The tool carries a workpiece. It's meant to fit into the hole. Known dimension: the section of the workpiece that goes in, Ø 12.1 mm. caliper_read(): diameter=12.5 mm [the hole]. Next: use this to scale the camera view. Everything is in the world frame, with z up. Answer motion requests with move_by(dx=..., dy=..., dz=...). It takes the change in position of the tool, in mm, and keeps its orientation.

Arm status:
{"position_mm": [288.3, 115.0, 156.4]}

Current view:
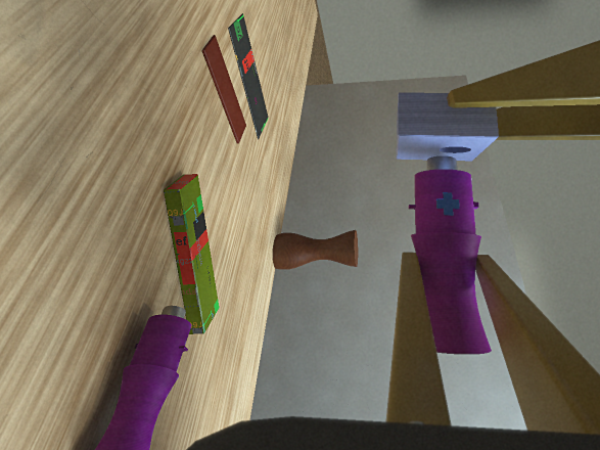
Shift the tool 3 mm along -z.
move_by(dx=0.0, dy=0.0, dz=-3.0)
